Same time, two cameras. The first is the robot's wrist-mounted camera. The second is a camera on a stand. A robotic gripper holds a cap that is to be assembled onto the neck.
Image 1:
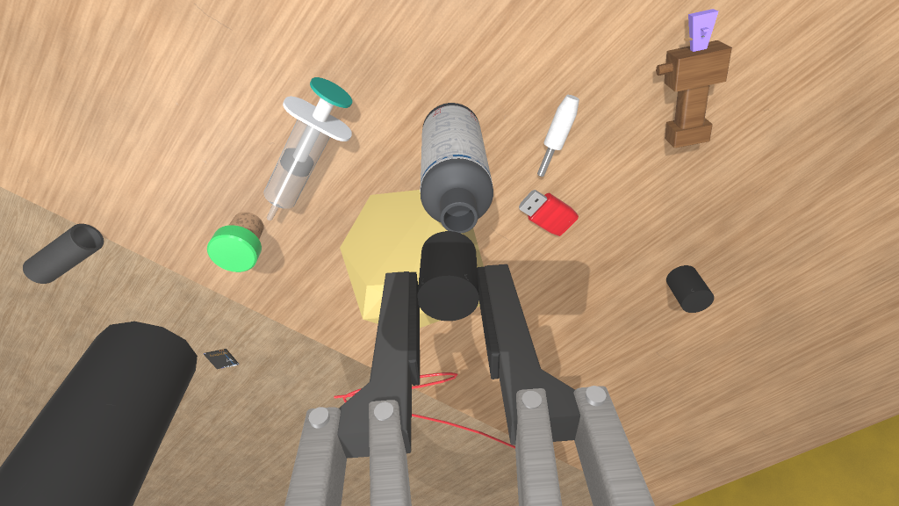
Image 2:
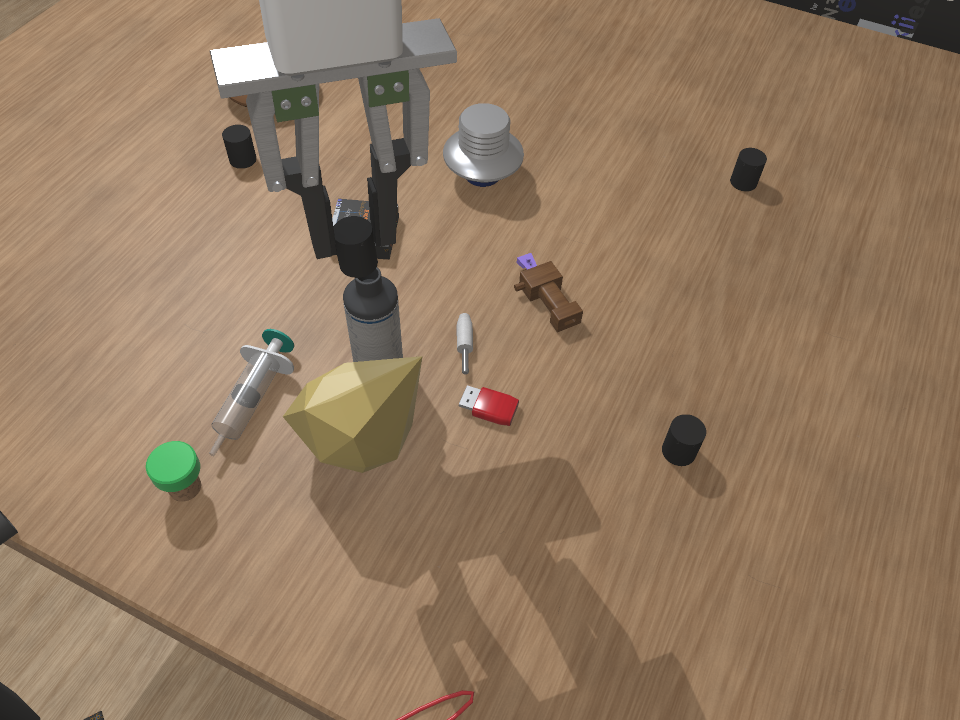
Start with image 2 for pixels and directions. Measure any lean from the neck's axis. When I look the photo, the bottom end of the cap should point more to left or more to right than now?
left
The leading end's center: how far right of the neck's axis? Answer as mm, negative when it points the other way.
-3.9
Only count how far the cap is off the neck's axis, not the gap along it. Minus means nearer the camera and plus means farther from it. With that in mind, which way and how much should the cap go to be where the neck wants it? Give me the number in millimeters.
+5.4 mm
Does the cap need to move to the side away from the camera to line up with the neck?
Yes
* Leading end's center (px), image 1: (448, 253)
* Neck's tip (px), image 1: (459, 218)
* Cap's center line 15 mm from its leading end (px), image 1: (448, 280)
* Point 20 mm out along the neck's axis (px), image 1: (462, 251)
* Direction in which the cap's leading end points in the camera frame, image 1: [0.01, -0.61, 0.80]
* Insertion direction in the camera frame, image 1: [-0.03, -0.62, 0.79]
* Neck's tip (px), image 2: (367, 274)
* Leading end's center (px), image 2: (358, 263)
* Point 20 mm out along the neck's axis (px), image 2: (364, 248)
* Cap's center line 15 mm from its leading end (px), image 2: (354, 243)
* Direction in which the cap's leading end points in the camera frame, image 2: [0.01, 0.59, 0.81]
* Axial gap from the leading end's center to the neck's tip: 14.6 mm
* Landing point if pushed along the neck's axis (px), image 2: (361, 282)
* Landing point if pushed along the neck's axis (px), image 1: (447, 229)
